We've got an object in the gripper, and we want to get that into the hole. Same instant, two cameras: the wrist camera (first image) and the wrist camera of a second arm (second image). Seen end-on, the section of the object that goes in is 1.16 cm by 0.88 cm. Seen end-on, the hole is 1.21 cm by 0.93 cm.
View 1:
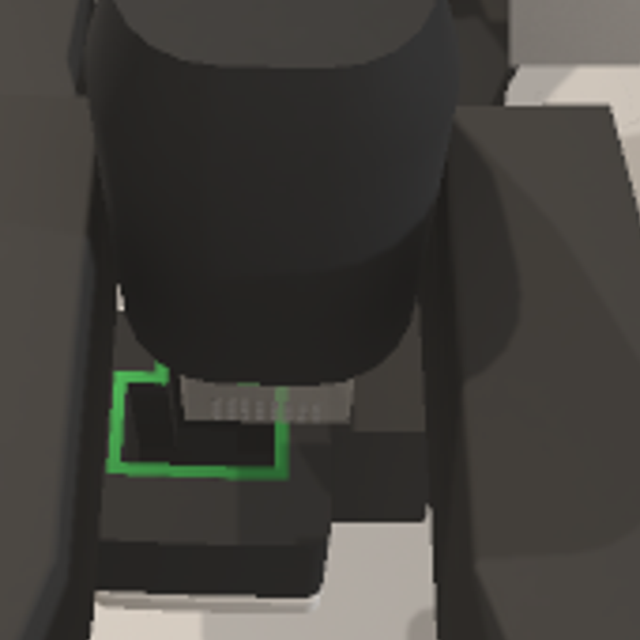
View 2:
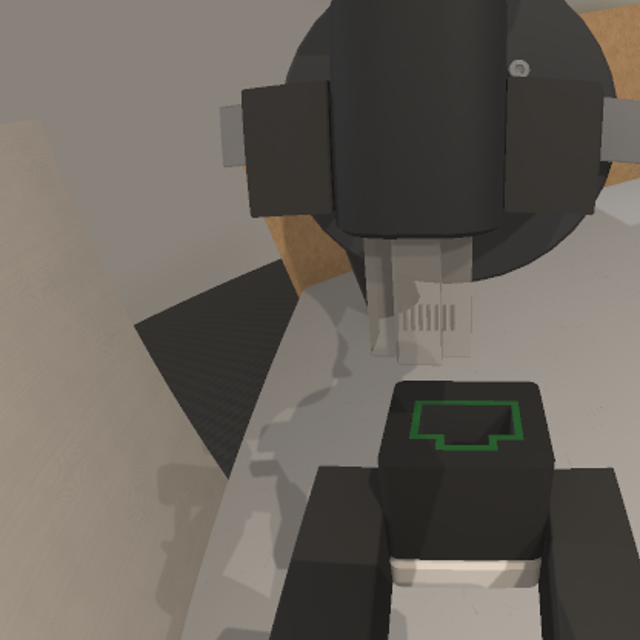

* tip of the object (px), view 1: (267, 381)
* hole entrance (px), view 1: (199, 425)
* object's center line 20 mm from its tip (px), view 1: (269, 246)
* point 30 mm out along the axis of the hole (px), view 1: (180, 237)
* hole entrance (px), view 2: (466, 419)
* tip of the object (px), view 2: (423, 345)
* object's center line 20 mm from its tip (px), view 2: (419, 180)
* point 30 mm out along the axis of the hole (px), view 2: (468, 183)
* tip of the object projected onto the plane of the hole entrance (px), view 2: (425, 416)
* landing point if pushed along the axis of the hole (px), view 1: (266, 433)
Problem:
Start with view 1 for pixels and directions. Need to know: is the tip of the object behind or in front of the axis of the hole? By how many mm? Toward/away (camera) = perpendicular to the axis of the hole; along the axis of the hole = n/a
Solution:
1.0 mm in front
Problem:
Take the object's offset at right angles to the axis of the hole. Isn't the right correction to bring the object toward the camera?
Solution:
No
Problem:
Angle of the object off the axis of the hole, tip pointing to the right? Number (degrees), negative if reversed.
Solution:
0
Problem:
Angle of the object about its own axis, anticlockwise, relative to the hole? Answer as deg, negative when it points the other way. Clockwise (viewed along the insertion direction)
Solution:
0
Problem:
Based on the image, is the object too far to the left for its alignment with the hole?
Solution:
No
